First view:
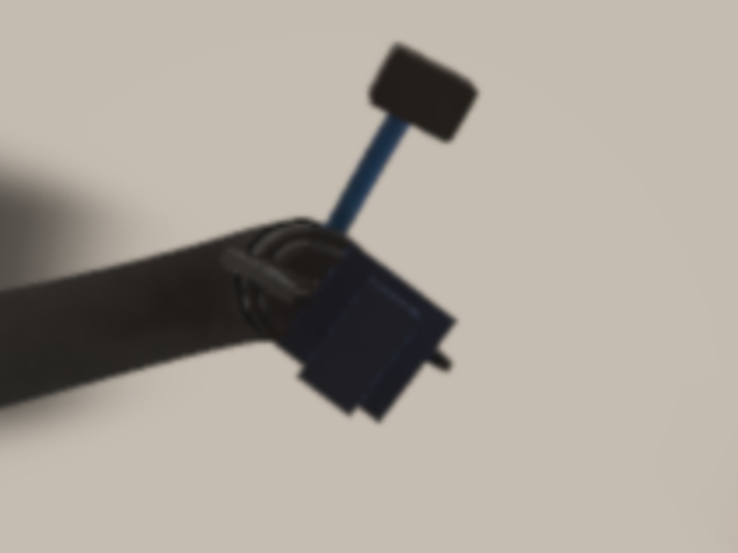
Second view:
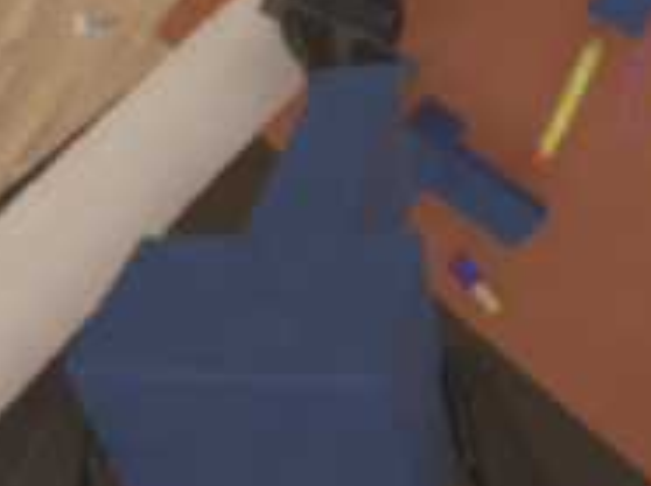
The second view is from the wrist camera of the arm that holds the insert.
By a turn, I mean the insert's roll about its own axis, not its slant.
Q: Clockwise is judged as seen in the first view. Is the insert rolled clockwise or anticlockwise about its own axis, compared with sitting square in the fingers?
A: Clockwise
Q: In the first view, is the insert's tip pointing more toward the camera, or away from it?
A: Toward
